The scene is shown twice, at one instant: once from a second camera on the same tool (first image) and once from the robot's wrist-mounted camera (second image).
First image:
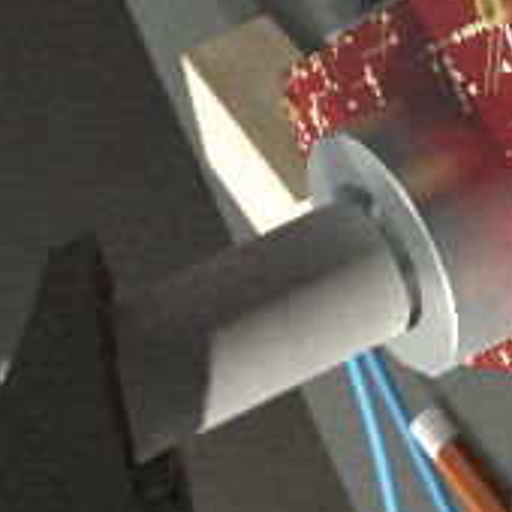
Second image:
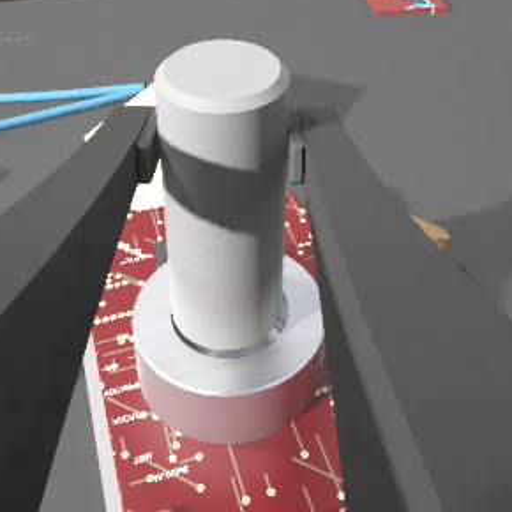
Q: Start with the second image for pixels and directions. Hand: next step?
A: It's lined up and straight, so slide it straight in.
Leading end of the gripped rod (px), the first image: [375, 261]
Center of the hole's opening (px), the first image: [374, 256]
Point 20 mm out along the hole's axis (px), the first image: [237, 324]
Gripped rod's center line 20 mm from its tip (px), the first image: [238, 329]
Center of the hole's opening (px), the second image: [230, 309]
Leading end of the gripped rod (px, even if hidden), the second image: [227, 310]
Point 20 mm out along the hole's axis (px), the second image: [228, 224]
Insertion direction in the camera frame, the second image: [-0.02, 0.84, 0.54]
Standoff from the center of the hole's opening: 0.2 mm
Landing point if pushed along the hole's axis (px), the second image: [227, 310]
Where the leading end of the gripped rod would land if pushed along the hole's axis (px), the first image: [376, 260]
